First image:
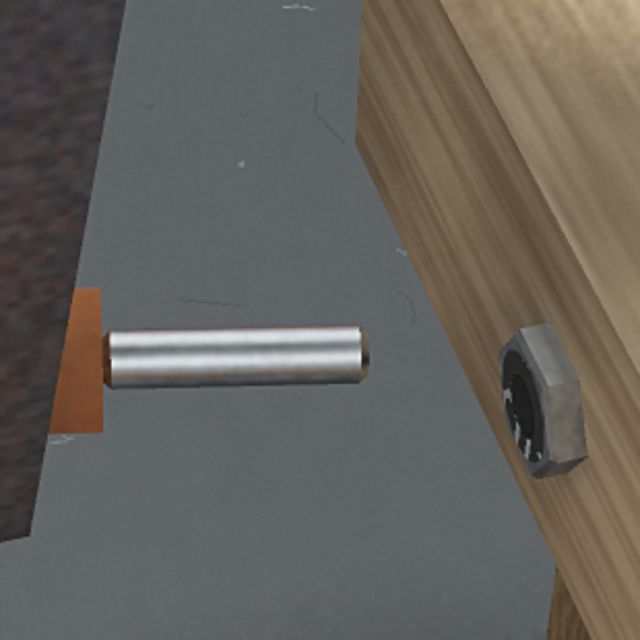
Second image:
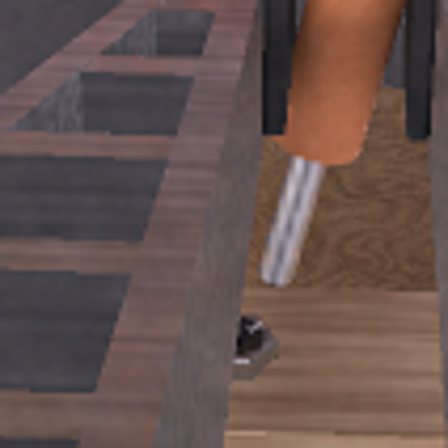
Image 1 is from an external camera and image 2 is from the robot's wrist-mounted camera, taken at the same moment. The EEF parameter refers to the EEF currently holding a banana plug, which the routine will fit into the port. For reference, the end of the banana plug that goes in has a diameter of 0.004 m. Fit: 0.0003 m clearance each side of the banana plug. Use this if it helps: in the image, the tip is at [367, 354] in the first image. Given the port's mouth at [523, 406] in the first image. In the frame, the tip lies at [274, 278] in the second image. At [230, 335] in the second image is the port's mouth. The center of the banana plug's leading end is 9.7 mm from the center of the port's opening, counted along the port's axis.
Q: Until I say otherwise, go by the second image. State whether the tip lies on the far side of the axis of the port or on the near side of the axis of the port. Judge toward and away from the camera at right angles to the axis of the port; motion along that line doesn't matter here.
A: near side

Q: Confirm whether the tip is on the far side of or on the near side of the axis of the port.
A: near side

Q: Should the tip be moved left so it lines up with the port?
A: yes

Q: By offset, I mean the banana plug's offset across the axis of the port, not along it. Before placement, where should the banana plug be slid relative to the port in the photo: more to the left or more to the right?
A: It should be slid more to the left.

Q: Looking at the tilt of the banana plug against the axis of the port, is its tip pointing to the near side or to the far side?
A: far side

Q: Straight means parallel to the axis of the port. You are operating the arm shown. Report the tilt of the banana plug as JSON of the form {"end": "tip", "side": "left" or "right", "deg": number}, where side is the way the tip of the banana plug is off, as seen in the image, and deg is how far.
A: {"end": "tip", "side": "left", "deg": 13}
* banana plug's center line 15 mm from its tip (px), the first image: [146, 359]
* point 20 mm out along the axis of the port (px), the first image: [242, 468]
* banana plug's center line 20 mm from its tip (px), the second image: [320, 123]
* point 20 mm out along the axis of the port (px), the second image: [230, 182]
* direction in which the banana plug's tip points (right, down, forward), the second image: [-0.27, 0.88, 0.40]
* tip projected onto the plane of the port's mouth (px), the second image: [273, 351]
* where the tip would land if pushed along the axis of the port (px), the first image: [500, 325]

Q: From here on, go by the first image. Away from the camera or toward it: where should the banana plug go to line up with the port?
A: Toward it

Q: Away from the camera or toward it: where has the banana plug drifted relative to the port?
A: Away from it

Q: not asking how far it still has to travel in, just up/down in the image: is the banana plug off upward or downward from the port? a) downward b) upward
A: b

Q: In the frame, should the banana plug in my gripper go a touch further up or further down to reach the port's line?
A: down
